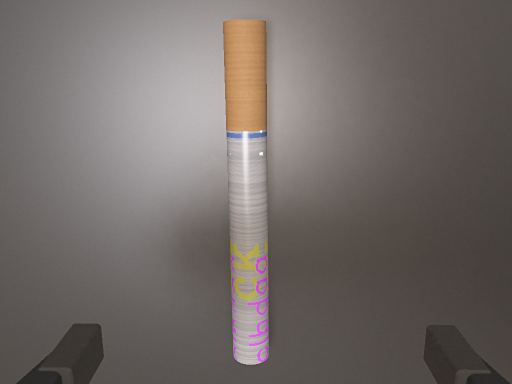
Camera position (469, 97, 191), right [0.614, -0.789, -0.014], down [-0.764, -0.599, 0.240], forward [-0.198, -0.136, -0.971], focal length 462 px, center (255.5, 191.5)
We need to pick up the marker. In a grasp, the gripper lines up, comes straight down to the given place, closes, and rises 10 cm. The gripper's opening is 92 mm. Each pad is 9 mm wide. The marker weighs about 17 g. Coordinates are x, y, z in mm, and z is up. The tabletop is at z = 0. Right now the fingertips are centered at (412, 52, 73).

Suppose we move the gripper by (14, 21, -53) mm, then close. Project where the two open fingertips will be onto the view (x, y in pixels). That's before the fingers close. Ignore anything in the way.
(124, 210) and (362, 210)

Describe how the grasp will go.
The fingers miss it, and close on air.

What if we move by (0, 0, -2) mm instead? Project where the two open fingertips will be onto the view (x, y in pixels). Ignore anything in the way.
(105, 338) and (422, 339)

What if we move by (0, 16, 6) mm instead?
(45, 320) and (387, 321)

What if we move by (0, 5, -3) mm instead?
(92, 326) and (408, 327)
